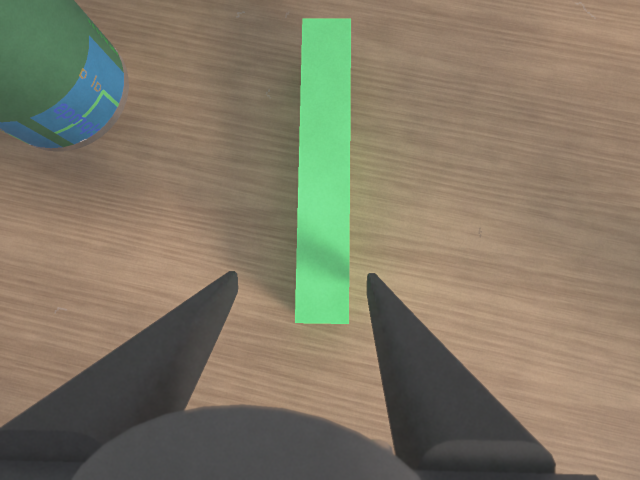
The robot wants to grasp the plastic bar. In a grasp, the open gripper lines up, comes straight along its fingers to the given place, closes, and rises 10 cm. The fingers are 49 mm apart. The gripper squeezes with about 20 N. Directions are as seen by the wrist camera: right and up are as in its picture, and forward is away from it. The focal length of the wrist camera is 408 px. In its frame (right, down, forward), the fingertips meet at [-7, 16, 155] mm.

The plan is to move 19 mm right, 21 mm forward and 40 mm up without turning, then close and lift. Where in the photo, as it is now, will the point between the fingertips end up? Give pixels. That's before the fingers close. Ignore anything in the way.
[348, 185]

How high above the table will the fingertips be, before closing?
20 mm

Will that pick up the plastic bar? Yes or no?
Yes

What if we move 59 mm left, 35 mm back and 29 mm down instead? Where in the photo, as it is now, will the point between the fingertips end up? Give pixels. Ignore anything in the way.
[97, 392]

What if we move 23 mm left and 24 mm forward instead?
[252, 276]
